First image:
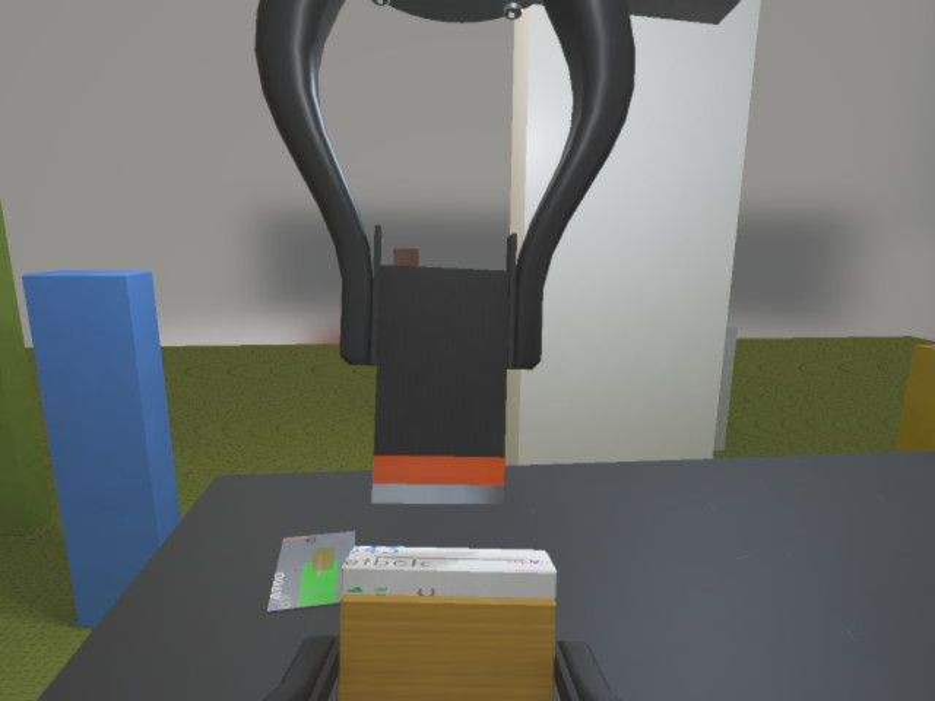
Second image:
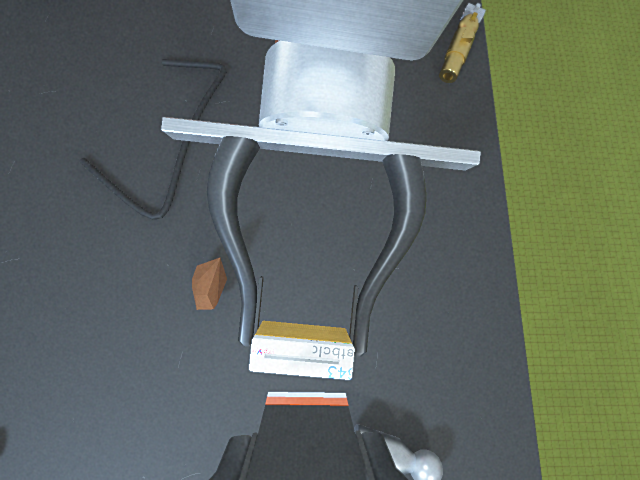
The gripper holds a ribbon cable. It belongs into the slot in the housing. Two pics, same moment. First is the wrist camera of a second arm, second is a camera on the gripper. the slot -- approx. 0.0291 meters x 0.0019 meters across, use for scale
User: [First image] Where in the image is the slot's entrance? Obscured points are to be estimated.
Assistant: (449, 557)

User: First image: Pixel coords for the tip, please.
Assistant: (438, 503)

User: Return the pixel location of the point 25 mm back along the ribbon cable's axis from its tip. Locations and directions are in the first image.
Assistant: (441, 386)

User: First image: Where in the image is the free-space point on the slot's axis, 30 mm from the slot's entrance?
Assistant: (454, 404)

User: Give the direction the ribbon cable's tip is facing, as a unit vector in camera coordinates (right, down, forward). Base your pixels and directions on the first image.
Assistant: [-0.03, 1.00, -0.05]

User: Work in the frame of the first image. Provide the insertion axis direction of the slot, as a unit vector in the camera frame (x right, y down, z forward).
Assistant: [-0.03, 1.00, -0.05]

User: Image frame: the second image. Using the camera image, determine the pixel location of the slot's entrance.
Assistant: (302, 359)

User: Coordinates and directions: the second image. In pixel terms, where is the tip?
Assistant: (306, 393)

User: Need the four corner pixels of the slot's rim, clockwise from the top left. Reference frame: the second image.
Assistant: (264, 353), (339, 360), (339, 364), (264, 358)

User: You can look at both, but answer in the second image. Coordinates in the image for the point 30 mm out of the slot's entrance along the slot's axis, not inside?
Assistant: (300, 389)

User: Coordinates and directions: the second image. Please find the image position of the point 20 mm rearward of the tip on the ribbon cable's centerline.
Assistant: (306, 419)

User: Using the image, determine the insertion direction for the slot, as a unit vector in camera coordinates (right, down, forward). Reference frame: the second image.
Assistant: [-0.03, 0.00, 1.00]

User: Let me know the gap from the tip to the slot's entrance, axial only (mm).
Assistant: 8.3

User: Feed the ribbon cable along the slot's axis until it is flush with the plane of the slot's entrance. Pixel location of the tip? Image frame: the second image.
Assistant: (306, 385)

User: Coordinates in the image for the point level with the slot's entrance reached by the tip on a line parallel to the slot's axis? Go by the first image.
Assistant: (436, 542)

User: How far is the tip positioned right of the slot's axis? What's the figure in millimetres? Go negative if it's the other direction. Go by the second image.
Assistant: +2.1

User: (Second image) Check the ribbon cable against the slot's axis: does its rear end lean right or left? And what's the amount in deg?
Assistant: 0°

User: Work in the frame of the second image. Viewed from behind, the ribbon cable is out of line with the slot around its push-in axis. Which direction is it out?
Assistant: Counterclockwise

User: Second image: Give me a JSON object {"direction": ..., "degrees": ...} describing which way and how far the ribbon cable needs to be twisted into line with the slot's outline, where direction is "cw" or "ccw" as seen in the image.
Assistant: {"direction": "cw", "degrees": 4}

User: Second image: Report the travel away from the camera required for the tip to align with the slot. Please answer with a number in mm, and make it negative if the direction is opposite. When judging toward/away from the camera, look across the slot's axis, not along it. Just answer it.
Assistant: -10.1

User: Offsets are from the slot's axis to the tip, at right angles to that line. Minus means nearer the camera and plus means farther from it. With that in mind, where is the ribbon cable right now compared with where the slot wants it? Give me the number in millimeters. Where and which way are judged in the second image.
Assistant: +10.1 mm

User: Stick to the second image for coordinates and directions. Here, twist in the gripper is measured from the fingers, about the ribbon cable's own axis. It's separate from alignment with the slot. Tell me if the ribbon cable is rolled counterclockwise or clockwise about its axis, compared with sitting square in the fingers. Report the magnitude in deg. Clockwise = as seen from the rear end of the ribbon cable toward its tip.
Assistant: 2° clockwise

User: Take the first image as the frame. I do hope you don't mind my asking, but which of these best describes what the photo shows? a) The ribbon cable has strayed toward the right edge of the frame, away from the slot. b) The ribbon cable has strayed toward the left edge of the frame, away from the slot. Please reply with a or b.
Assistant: b

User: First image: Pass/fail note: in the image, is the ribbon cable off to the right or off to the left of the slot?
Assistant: Off to the left
